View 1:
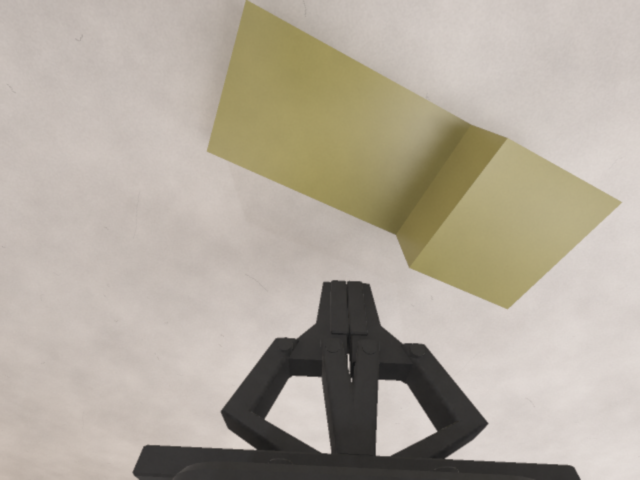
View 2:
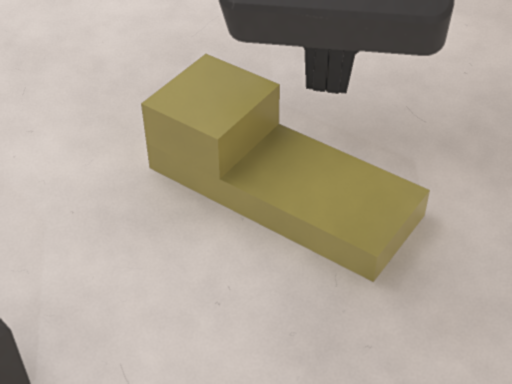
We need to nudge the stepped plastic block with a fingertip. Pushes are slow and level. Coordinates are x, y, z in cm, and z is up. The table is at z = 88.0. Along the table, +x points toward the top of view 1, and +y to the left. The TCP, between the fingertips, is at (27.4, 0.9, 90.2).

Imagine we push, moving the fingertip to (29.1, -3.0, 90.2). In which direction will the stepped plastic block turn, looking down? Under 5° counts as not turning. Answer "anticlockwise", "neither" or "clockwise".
anticlockwise
